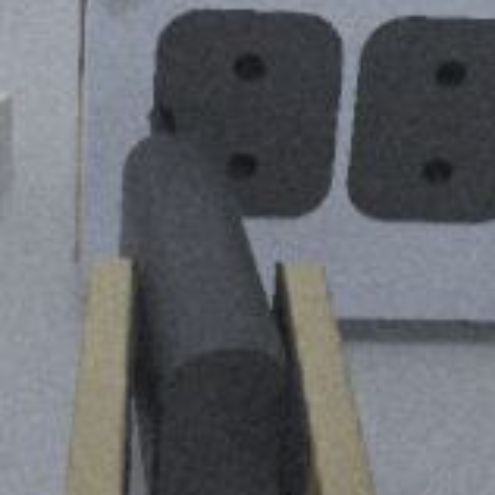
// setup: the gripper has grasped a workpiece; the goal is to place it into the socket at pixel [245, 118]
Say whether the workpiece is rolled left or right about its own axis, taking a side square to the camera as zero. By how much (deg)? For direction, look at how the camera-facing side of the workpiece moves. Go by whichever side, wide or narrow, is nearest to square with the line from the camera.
right, 13 degrees

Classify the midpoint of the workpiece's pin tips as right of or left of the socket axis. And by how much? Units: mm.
left, 15.8 mm

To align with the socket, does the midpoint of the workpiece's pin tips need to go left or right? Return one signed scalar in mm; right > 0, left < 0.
15.8

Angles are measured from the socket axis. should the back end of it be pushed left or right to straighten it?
left

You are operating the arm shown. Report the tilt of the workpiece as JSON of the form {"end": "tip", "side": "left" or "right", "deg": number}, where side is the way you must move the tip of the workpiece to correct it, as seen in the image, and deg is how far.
{"end": "tip", "side": "right", "deg": 7}

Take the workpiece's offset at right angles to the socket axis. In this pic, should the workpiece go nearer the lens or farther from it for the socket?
Nearer

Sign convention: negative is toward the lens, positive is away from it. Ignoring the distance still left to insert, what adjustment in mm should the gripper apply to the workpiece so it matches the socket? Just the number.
-6.6

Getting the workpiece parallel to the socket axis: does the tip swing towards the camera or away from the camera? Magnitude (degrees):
away, 1 degree

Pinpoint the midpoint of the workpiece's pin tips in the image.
[157, 164]

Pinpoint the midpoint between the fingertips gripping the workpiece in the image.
[203, 325]

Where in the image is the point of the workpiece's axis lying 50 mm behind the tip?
[202, 371]

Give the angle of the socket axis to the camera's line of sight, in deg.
29 degrees

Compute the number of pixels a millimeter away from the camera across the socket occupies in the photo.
5.2

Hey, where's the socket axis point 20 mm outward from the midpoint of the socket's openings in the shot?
[255, 180]

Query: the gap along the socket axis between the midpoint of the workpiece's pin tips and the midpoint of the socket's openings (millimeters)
1.8 mm

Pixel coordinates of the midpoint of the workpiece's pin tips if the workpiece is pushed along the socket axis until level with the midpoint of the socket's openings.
[157, 158]

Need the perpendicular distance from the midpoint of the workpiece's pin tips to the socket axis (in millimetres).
17.1 mm

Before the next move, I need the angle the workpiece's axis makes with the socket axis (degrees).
7 degrees
